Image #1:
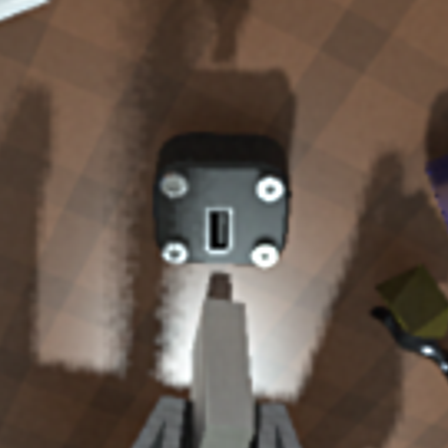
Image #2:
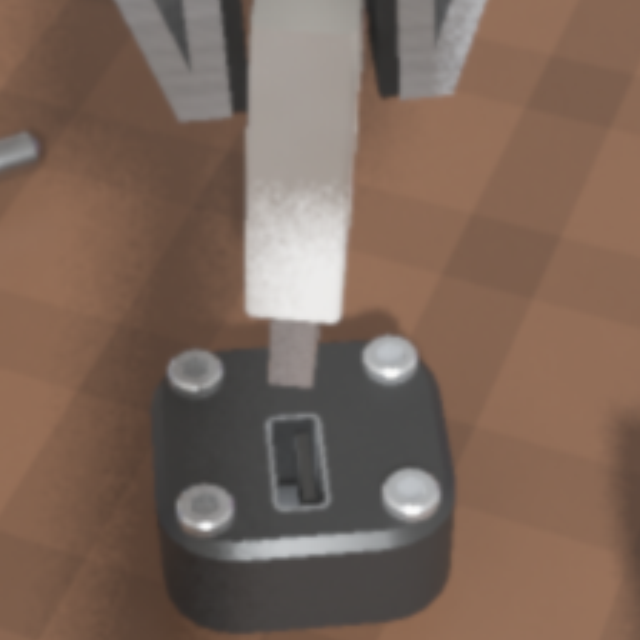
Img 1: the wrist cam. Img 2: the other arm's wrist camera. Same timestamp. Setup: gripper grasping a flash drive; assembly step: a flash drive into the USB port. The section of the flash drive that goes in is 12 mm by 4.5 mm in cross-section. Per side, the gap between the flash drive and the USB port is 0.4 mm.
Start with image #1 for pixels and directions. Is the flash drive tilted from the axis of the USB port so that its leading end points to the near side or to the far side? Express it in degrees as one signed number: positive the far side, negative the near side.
-1
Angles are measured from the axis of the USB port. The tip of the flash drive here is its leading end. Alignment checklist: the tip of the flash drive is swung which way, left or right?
left
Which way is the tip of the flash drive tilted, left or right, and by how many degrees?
Left, 3 degrees
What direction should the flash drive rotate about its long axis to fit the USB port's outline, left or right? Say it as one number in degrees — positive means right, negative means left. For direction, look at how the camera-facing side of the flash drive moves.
-10
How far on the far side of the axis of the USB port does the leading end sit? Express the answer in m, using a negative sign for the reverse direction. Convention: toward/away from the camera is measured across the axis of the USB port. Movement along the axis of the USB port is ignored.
0.0020
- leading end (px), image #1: x=216, y=291
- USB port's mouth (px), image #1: x=218, y=229
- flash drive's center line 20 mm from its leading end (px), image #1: x=218, y=352
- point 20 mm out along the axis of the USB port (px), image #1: x=216, y=280
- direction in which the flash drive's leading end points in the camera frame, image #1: [-0.03, -0.70, 0.71]
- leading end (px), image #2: x=295, y=343
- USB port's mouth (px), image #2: x=297, y=461
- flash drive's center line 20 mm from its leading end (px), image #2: x=301, y=201
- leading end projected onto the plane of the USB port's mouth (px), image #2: x=298, y=475
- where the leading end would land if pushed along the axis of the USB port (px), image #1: x=217, y=236
